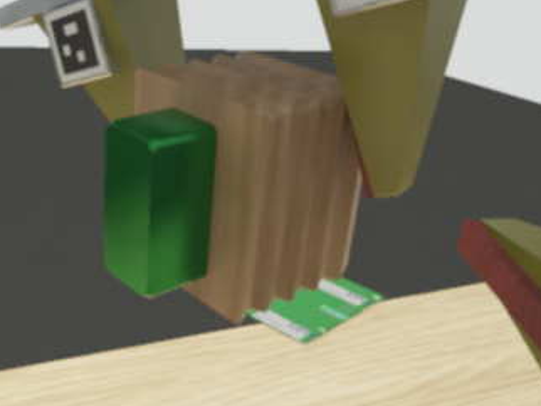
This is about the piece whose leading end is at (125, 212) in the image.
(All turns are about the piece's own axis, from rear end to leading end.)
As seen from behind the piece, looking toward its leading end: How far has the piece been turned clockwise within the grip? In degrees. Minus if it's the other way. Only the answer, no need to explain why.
-22
